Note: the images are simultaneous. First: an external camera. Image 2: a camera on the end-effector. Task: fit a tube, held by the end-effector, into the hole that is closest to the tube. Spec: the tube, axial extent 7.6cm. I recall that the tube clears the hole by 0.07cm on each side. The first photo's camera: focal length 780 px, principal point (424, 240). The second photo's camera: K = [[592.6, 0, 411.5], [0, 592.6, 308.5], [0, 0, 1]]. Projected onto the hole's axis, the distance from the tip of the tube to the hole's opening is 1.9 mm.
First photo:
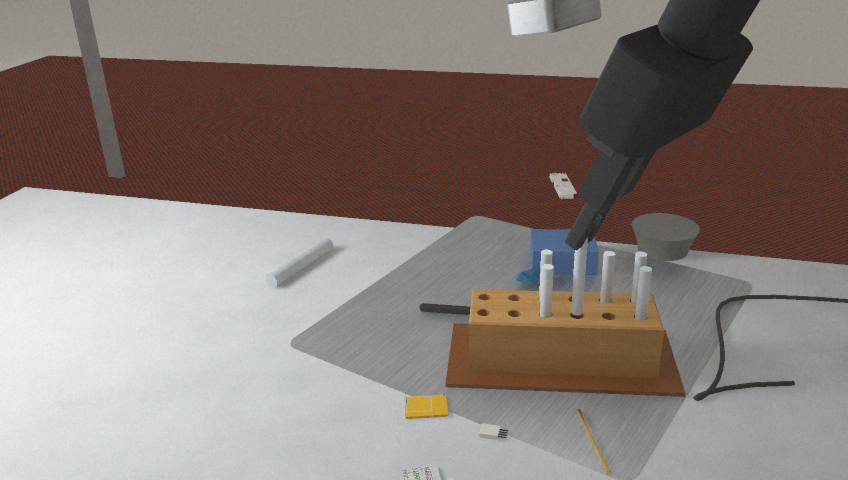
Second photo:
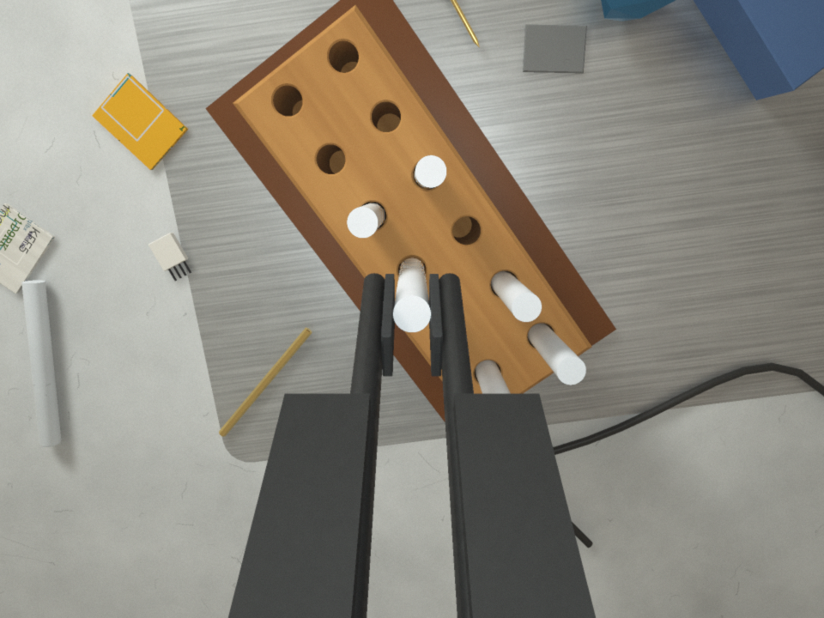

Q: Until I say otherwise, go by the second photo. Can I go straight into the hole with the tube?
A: Yes. It's lined up and straight, so push it straight in.
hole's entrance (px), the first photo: (577, 315)
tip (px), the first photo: (576, 312)
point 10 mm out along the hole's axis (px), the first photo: (577, 303)
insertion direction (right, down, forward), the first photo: [0.03, 0.90, 0.44]
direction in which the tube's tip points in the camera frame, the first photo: [0.03, 0.90, 0.44]
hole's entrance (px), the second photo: (412, 270)
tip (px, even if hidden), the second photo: (412, 269)
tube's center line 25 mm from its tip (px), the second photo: (412, 280)
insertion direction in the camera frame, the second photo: [0.00, -0.20, 0.98]
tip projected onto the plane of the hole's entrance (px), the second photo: (412, 269)
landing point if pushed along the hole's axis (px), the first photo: (576, 314)
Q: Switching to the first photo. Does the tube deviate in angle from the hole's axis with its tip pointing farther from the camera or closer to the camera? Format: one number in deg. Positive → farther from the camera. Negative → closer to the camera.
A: 0
